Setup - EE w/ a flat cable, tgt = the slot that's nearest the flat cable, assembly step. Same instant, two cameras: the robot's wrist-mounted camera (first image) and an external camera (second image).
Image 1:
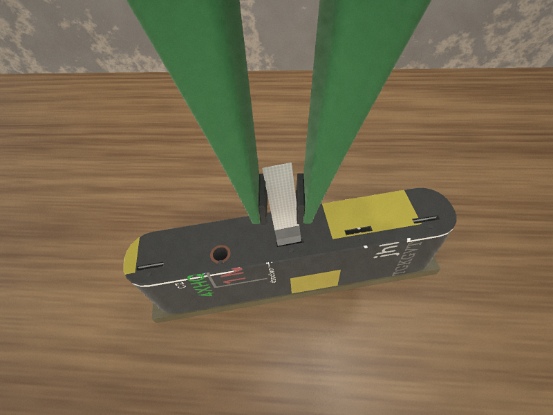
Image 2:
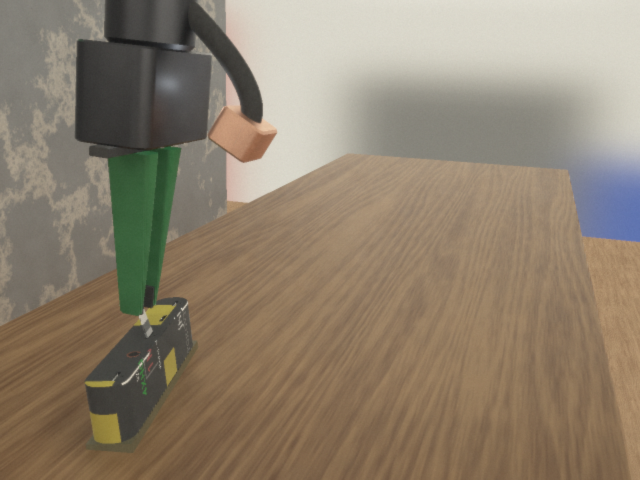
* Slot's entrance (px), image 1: (289, 242)
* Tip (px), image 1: (289, 242)
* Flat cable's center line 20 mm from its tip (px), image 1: (284, 210)
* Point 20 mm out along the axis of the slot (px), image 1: (287, 217)
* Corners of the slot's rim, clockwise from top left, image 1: (276, 242), (302, 237), (303, 242), (277, 246)
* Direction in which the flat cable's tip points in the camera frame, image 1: [0.13, 0.73, 0.67]
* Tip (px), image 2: (149, 334)
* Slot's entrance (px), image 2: (149, 335)
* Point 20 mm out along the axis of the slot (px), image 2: (145, 308)
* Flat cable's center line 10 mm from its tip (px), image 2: (144, 321)
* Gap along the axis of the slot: 0.4 mm
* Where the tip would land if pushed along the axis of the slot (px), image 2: (149, 335)
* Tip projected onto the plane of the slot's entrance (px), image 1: (289, 243)
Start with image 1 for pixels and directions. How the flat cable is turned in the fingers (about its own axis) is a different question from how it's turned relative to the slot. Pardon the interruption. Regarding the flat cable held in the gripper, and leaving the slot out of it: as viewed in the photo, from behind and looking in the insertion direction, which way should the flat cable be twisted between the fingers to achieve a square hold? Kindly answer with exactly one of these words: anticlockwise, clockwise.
clockwise
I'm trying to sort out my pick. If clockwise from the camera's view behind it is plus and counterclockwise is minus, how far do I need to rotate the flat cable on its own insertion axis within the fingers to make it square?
8°
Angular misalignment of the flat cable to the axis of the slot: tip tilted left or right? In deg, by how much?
Right, 3 degrees
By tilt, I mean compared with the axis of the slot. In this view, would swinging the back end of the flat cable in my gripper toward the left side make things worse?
Yes
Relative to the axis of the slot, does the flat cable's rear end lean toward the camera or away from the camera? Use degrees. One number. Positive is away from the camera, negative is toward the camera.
11
